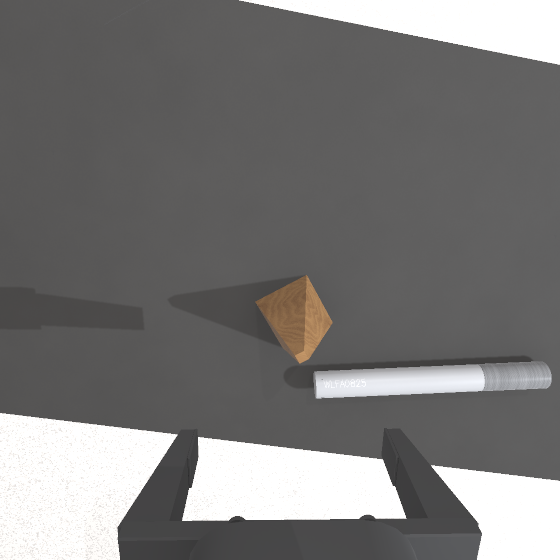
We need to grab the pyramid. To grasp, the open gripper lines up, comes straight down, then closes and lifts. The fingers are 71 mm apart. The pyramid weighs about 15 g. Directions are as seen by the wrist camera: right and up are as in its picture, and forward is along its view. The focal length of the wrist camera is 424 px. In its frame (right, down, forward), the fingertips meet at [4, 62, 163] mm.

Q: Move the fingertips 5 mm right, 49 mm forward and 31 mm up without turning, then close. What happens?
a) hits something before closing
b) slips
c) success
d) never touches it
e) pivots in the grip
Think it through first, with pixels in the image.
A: Open fingertips: [228, 342] and [369, 342]
Their height above the table: 41 mm
Way in: clear.
The fingers overlap it by 16 mm from their tips.
Width at the pads: 17 mm
Once gripped, the pads press on it about 20° from head-on.
Weight: about 15 g
Center of mass: [296, 323], 0 mm horizontally from the middle of where it's gripped
The pads can hold that.
Answer: c

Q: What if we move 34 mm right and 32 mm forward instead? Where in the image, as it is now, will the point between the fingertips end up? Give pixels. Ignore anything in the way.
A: [362, 414]

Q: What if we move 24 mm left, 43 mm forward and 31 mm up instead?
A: [238, 345]
